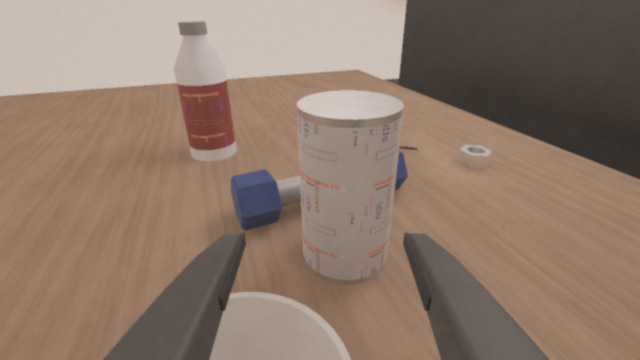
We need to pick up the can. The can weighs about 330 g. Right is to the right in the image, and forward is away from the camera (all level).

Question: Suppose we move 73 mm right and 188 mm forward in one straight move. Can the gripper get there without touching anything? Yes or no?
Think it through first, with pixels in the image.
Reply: Path of the gripper's tip: [324, 238] to [400, 111]
Height above the table: 87 mm to 87 mm
After 75 mm, a finger hits the can at [310, 172].
Answer: No

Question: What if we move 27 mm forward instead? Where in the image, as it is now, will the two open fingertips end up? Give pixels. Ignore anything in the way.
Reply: [255, 204] and [390, 204]

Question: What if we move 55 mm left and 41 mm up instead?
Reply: [87, 152] and [268, 151]
